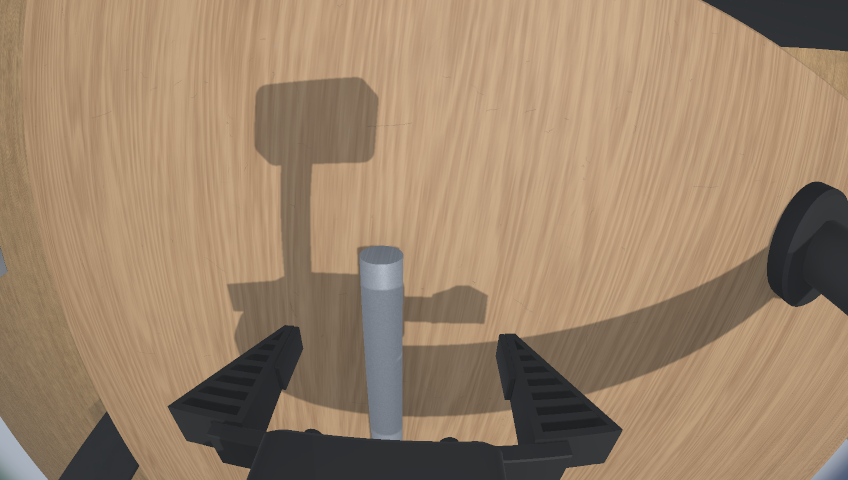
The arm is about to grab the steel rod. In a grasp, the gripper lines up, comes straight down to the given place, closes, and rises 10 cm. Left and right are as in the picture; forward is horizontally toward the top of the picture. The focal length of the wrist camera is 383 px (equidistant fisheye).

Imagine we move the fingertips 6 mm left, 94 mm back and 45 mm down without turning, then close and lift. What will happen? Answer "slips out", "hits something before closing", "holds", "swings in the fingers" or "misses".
holds

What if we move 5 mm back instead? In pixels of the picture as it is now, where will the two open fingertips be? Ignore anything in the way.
(303, 348) and (495, 355)

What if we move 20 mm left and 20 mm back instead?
(267, 370) and (444, 382)

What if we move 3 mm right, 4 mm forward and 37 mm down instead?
(328, 284) and (492, 289)

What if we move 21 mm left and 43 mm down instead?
(287, 283) and (441, 289)

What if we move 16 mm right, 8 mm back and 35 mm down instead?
(356, 308) and (518, 312)

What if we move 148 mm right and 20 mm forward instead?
(664, 292) and (774, 286)
